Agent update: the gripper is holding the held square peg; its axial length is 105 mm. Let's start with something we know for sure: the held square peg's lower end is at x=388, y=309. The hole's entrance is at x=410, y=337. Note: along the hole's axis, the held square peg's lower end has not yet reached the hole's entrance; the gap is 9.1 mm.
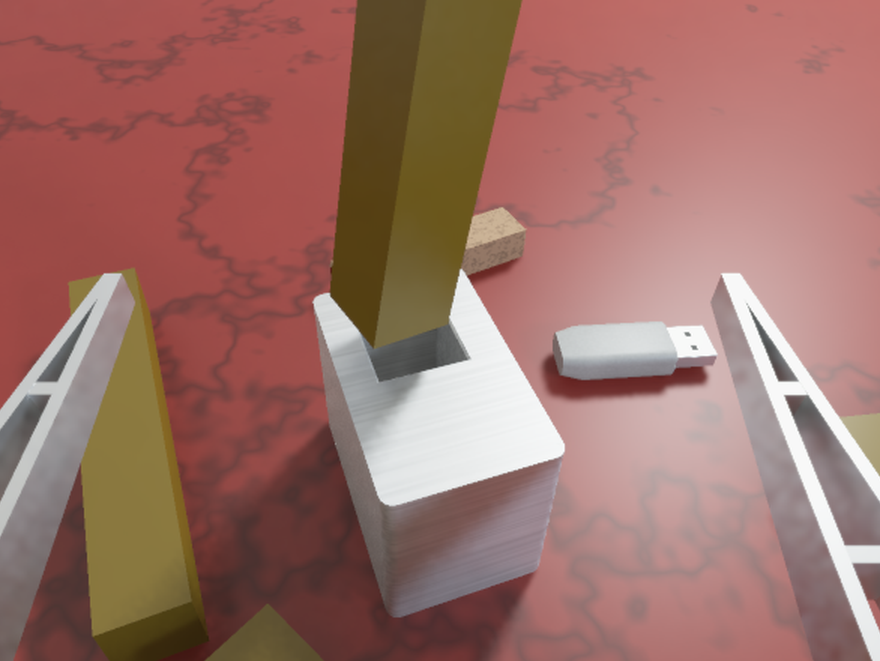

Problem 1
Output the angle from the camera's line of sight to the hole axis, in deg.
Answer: 45°
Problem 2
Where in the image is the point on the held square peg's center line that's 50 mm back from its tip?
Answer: x=427, y=69
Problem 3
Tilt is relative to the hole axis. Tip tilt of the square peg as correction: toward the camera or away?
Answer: As correction, the tip should be tilted 3° away from the camera.
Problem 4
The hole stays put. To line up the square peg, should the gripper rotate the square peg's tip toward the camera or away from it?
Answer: Rotate the tip 3° away from the camera.
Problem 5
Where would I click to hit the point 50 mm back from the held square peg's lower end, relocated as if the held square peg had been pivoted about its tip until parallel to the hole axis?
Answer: x=379, y=73
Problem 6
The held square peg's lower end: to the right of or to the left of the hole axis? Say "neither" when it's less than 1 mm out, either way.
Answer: left
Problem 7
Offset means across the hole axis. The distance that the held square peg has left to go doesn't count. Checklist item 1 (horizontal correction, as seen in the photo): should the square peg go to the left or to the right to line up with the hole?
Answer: Right
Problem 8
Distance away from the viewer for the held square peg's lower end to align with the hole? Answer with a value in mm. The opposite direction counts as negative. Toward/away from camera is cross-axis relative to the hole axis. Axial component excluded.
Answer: 1.1
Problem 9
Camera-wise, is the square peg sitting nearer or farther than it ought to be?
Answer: nearer
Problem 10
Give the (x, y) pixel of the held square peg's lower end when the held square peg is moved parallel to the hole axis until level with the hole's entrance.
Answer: x=389, y=341
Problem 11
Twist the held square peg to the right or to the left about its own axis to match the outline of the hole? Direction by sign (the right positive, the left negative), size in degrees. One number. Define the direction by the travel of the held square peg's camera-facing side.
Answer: -15
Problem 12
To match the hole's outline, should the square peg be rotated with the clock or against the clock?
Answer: with
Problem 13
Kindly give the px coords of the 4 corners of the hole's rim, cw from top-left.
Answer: x=354, y=317, x=437, y=299, x=468, y=358, x=379, y=380
